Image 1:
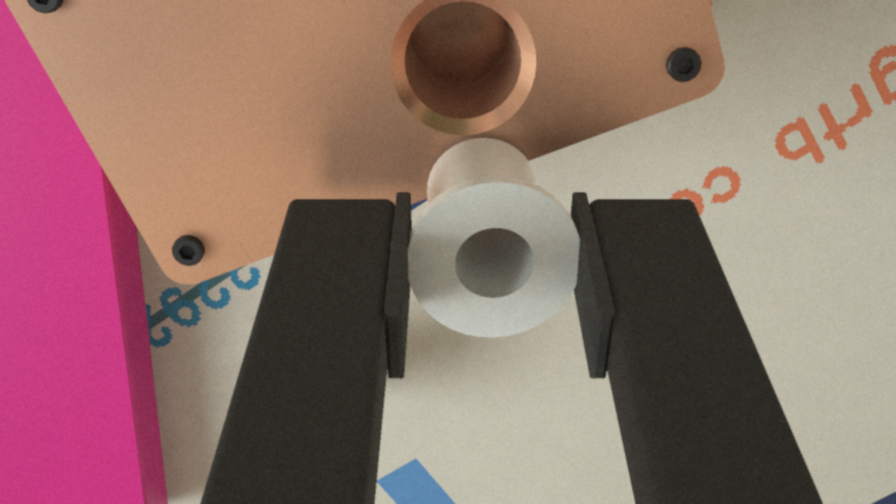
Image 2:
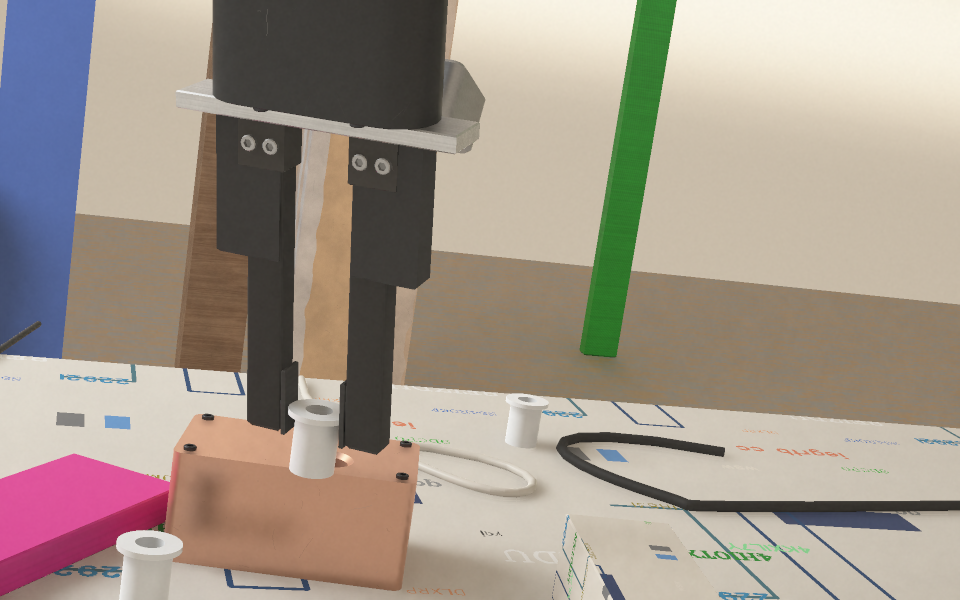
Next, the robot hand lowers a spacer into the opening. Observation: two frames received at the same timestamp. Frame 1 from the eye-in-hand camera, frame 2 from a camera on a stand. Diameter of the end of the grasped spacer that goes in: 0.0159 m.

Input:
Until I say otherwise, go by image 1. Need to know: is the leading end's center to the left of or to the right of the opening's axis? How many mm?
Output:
Right, 0.4 mm
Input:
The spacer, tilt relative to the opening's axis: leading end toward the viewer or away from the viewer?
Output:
Toward
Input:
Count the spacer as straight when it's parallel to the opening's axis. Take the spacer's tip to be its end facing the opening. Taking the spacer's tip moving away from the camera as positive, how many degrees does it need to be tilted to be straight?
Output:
4°
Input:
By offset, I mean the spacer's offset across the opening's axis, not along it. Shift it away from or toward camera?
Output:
Toward
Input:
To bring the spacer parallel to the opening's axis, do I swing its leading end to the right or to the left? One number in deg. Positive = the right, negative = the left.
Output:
1
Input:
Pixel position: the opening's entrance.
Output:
[463, 64]
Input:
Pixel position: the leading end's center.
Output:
[481, 189]
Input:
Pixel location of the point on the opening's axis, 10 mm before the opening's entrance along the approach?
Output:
[465, 80]
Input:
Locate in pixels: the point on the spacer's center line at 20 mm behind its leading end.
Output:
[492, 253]
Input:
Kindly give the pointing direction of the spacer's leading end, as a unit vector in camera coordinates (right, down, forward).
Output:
[-0.04, -0.47, 0.88]
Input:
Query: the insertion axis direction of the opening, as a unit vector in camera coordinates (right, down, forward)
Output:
[-0.01, -0.41, 0.91]
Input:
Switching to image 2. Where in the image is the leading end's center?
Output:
[311, 470]
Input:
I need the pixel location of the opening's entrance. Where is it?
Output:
[326, 458]
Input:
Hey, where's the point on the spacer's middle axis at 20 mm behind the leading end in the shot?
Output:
[318, 417]
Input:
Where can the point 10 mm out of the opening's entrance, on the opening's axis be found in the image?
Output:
[329, 432]
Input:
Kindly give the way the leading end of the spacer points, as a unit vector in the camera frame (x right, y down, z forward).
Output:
[-0.15, 0.95, 0.26]
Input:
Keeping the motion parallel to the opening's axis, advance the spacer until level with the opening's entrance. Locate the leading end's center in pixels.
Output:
[311, 471]
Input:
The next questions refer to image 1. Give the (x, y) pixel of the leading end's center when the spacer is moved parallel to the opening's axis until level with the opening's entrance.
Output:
[481, 188]
